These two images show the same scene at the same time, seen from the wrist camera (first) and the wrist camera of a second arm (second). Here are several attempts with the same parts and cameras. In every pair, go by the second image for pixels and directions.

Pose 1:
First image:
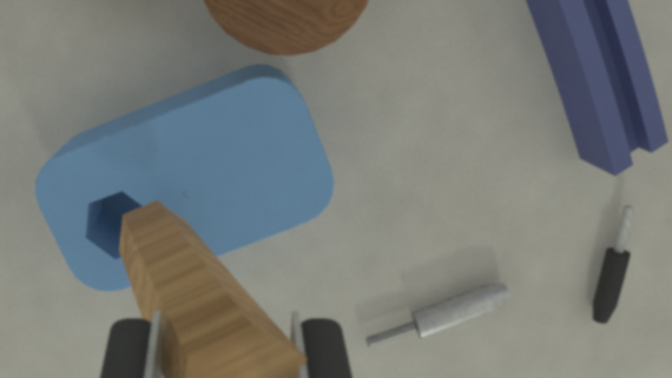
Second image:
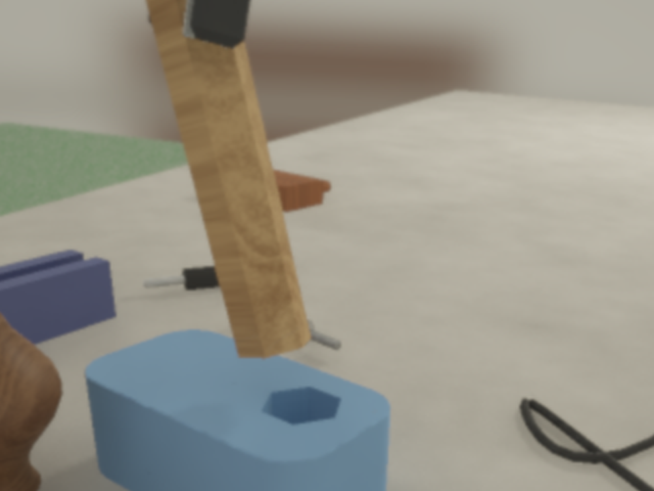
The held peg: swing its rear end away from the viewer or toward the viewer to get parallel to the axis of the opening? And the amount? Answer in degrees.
10° toward
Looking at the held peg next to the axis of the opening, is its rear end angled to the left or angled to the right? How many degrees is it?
12° left
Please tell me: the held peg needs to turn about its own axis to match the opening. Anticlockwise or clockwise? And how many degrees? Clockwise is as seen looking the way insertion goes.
1° anticlockwise
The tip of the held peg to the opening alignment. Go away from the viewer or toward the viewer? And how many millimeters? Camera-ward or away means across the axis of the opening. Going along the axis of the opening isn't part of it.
9.0 mm toward
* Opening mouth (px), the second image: (302, 404)
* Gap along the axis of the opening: 11.5 mm

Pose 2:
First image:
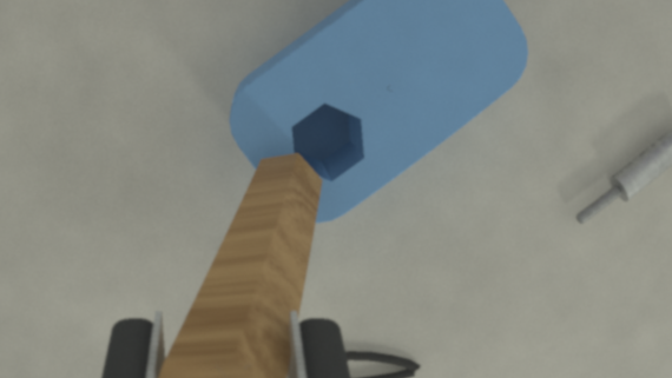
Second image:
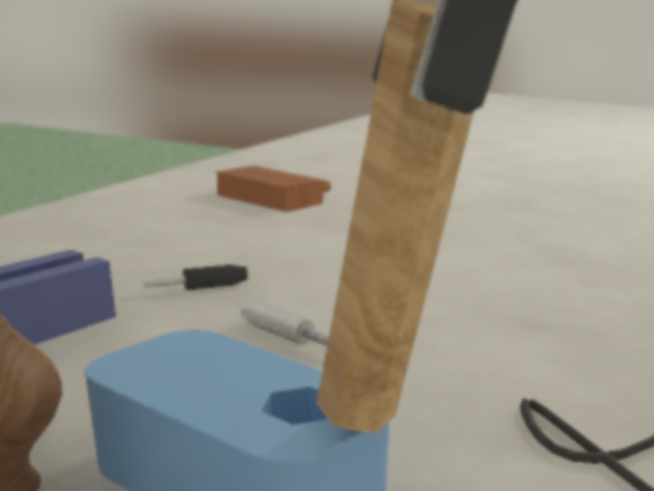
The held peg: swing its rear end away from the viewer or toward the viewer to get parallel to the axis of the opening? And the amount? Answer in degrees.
7° away
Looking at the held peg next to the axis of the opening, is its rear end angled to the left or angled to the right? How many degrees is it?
9° right
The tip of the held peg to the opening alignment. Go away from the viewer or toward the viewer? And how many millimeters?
8.0 mm away
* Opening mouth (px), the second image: (302, 404)
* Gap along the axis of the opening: 3.1 mm
